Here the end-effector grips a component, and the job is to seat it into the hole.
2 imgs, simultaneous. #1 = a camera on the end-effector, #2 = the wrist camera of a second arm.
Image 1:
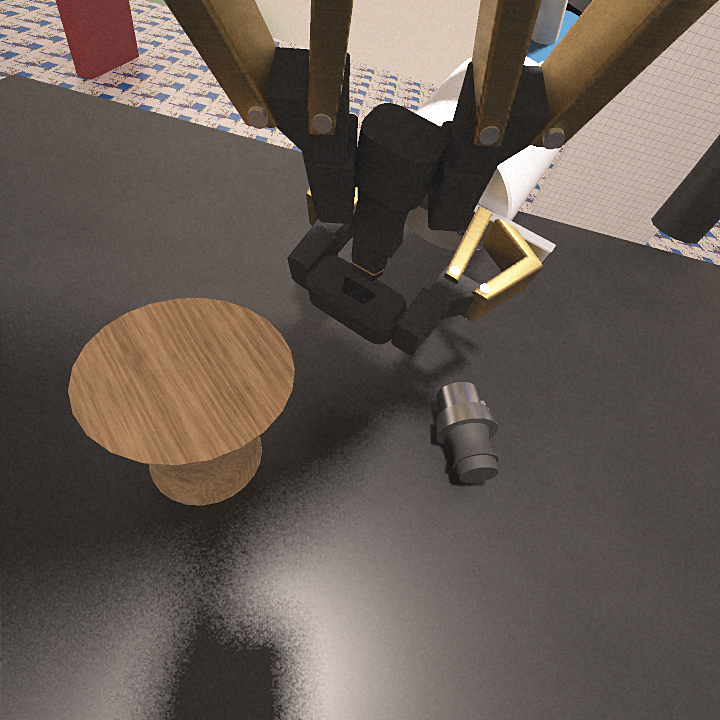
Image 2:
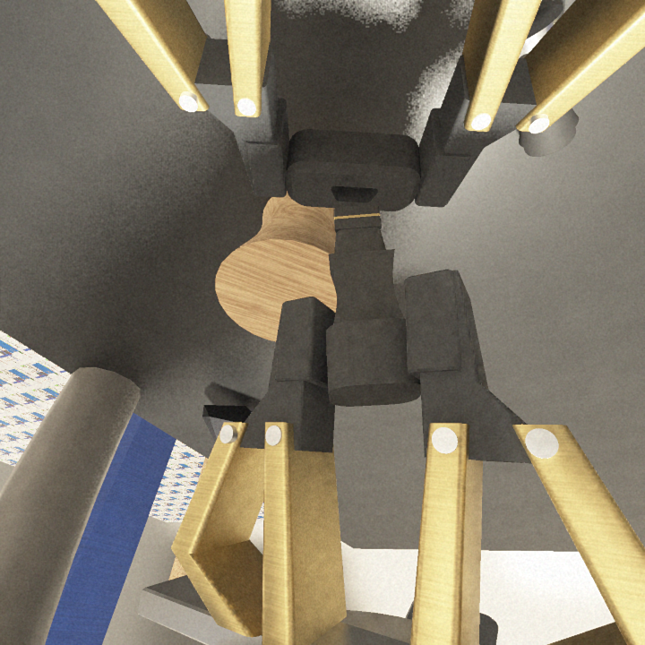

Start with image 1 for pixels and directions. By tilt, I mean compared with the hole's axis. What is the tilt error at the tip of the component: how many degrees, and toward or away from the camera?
4° toward the camera
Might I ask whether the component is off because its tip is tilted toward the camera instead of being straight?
Yes
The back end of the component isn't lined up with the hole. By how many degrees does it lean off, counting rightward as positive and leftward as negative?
+8°
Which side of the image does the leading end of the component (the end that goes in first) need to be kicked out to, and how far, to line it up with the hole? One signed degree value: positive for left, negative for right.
-8°
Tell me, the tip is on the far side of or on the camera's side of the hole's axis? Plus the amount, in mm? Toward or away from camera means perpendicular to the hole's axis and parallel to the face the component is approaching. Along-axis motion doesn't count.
3.3 mm to the far side
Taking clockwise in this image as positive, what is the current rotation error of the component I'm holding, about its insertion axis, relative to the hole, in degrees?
-6°
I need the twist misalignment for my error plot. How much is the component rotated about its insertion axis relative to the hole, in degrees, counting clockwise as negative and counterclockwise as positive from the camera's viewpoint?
6°
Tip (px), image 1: [364, 271]
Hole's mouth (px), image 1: [356, 291]
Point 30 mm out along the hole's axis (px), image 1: [358, 247]
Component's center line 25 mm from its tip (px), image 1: [377, 227]
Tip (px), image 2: [355, 212]
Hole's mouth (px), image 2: [353, 195]
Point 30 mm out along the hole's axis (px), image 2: [351, 271]
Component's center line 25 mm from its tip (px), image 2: [362, 275]
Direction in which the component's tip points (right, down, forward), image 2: [-0.03, -0.88, 0.47]
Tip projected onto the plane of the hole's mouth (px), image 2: [356, 186]
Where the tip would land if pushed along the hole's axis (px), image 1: [363, 285]
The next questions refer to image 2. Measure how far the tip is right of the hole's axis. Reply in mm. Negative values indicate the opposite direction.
0.8
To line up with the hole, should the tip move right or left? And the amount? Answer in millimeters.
0.8 mm left
